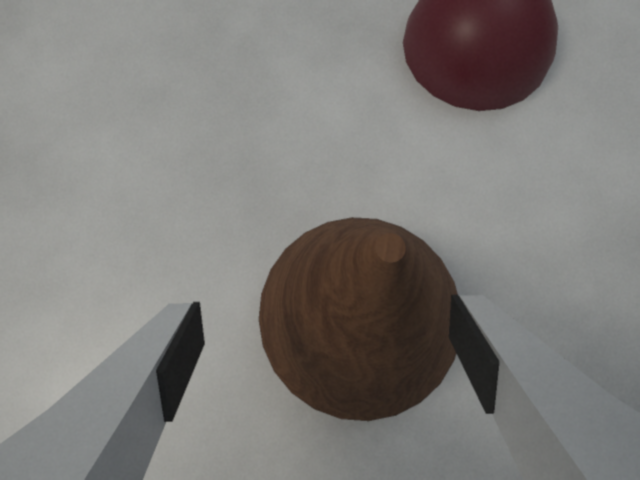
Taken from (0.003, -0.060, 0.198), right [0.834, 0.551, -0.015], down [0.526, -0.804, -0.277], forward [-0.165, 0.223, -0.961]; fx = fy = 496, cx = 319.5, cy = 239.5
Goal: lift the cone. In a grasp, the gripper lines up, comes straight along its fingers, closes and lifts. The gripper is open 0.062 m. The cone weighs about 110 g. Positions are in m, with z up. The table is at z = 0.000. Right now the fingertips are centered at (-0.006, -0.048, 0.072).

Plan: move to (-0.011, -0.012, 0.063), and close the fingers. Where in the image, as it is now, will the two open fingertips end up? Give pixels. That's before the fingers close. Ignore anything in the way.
(273, 211) and (488, 205)

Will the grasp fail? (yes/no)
yes

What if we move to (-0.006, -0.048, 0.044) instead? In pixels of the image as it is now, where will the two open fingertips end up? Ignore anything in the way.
(225, 333) and (427, 327)

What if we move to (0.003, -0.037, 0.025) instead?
(276, 325) and (455, 321)
